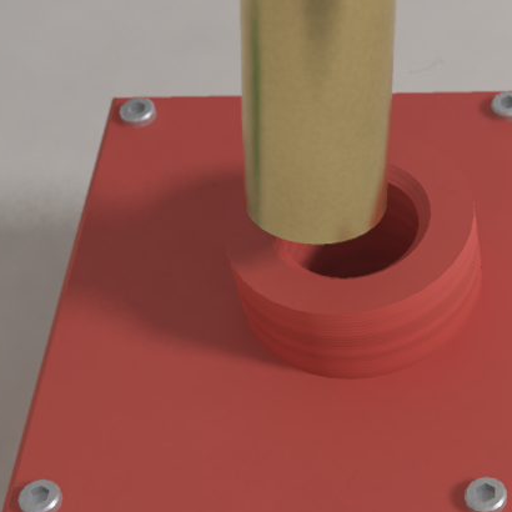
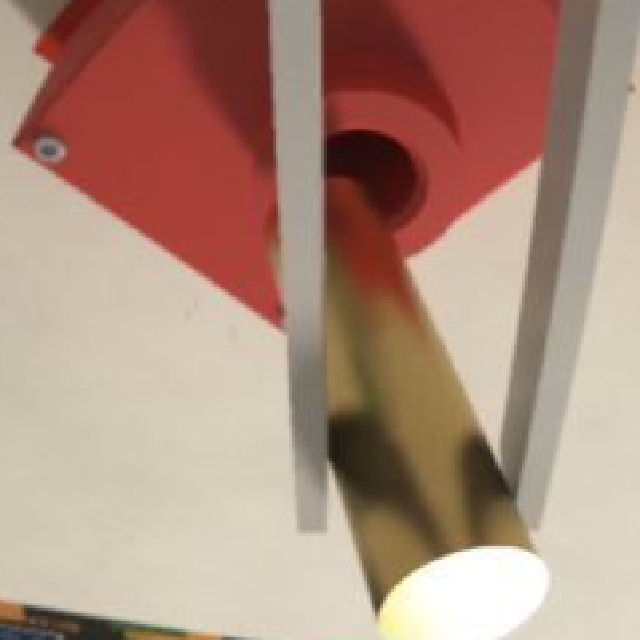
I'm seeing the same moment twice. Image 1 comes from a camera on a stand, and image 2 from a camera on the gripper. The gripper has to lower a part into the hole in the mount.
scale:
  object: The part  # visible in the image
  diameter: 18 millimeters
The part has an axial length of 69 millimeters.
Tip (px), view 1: [315, 199]
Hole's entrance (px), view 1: [349, 217]
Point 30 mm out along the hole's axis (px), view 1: [313, 47]
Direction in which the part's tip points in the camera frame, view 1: [-0.11, 0.74, 0.66]
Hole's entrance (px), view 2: [359, 184]
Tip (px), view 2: [323, 227]
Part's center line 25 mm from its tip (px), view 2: [362, 332]
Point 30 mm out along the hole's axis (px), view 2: [360, 307]
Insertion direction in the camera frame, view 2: [0.00, -0.77, 0.64]
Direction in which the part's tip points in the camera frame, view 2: [-0.23, -0.73, 0.64]
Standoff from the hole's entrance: 9.0 mm
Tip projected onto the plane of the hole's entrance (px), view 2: [324, 194]
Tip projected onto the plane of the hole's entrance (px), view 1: [326, 246]
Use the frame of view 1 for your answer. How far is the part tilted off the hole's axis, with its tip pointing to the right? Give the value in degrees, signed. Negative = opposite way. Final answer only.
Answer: -11
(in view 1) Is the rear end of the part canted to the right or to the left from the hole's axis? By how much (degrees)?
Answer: 11° right
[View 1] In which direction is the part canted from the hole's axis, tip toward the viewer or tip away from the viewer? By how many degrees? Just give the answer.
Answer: 8° toward
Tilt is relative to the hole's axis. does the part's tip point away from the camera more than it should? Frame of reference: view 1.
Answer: no
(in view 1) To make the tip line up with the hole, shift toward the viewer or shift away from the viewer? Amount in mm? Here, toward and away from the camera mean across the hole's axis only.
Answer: 4.3 mm away
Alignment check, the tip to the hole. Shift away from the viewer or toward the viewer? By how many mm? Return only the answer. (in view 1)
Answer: 4.3 mm away
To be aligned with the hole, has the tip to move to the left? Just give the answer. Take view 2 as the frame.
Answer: No
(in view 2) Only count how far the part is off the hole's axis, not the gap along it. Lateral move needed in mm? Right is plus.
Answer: 5.4 mm
